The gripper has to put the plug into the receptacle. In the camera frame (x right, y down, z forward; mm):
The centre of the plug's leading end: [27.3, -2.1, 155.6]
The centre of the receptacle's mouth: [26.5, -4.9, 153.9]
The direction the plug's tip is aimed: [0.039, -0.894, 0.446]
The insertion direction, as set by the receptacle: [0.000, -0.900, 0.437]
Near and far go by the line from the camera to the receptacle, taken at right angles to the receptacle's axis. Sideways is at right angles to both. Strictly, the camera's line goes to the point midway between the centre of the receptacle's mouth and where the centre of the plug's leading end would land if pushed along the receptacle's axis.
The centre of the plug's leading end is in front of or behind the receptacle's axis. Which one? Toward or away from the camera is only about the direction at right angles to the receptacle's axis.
behind
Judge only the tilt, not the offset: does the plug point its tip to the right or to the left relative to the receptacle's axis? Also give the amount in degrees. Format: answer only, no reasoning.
2 degrees right
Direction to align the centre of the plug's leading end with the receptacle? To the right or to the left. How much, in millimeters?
0.3 mm left
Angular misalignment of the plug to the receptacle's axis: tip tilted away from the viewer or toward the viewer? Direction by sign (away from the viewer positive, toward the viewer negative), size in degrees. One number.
1
